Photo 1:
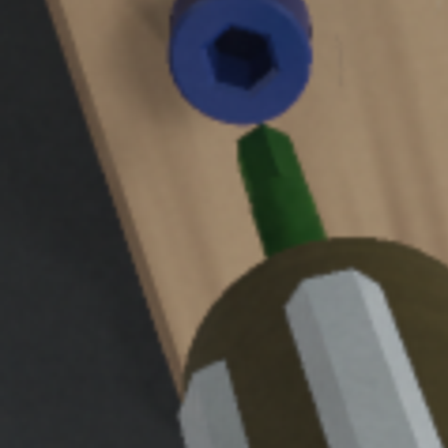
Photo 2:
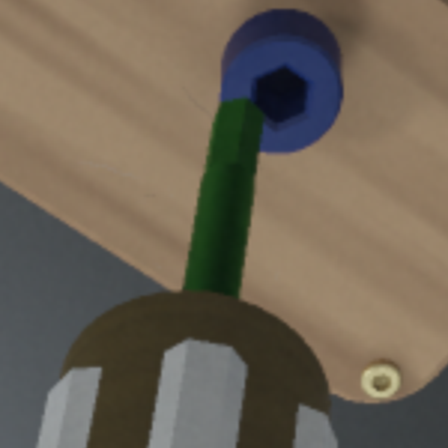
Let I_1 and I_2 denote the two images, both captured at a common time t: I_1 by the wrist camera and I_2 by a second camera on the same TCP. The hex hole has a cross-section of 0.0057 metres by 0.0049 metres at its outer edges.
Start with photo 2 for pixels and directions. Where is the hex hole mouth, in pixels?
(281, 97)
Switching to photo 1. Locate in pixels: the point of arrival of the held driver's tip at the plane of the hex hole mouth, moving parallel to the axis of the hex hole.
(264, 107)
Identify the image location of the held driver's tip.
(263, 150)
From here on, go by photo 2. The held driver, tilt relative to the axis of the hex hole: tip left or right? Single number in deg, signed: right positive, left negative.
5
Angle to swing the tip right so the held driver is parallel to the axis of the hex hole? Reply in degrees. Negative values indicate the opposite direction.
-5
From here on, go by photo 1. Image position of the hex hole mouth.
(239, 61)
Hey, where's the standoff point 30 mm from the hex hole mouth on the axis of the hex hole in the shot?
(234, 247)
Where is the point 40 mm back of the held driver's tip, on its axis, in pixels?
(348, 400)
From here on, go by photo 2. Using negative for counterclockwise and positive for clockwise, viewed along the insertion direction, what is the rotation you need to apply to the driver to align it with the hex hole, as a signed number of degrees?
-11°
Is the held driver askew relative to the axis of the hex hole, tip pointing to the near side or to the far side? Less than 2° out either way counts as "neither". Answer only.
Near side
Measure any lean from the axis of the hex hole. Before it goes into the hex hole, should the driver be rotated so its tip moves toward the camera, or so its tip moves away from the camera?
It should be rotated so its tip moves away from the camera.
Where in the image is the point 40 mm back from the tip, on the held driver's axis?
(191, 420)
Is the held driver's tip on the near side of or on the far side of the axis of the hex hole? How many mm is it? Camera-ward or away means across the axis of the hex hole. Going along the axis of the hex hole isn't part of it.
Near side, 1.9 mm
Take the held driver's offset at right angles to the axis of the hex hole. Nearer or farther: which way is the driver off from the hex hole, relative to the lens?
Nearer
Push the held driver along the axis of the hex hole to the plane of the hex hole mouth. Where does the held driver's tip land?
(239, 79)
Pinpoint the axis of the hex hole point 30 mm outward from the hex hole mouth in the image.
(283, 267)
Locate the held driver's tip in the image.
(238, 117)
